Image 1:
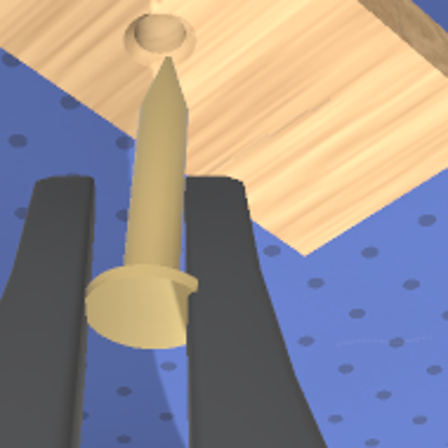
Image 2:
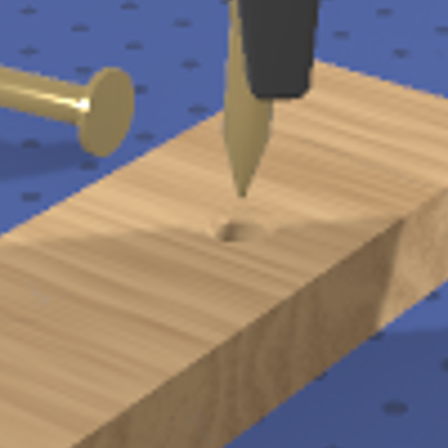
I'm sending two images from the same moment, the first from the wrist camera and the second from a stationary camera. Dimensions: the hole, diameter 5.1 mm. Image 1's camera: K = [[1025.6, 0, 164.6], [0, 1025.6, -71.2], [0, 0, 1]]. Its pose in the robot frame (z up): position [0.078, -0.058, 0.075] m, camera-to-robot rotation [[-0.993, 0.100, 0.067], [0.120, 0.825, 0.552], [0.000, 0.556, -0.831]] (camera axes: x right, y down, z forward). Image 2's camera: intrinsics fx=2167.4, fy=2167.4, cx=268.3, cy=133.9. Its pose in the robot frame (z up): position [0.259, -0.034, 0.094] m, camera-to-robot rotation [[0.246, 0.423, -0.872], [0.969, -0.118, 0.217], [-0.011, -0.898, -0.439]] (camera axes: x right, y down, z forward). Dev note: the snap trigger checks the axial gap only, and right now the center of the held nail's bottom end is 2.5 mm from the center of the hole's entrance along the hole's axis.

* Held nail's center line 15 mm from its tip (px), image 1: [158, 186]
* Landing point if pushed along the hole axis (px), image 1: [168, 42]
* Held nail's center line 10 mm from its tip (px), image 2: [249, 101]
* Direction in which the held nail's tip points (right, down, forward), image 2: [-0.07, 0.87, 0.48]
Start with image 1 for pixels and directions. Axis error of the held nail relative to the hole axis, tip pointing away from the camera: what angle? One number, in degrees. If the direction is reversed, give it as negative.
-4
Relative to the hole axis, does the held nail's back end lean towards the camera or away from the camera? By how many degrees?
4° away
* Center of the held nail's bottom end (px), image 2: [241, 196]
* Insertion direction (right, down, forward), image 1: [0.00, -0.56, 0.83]
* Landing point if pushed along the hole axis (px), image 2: [241, 220]
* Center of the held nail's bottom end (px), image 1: [168, 58]
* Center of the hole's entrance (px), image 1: [160, 40]
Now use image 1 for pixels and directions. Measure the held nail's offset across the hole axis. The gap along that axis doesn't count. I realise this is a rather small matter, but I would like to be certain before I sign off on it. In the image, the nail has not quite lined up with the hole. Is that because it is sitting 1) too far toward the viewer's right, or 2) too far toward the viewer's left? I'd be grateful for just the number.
1
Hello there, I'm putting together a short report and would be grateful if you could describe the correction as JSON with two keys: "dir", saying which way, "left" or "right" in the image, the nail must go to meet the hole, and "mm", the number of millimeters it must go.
{"dir": "left", "mm": 1}
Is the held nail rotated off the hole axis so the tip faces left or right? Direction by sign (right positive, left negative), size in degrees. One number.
3
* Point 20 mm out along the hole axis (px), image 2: [237, 25]
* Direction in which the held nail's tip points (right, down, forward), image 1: [0.06, -0.62, 0.78]
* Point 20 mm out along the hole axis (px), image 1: [159, 200]
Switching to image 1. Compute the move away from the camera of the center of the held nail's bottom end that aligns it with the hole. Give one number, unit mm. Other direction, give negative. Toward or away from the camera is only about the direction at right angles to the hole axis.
0
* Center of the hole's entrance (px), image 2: [241, 224]
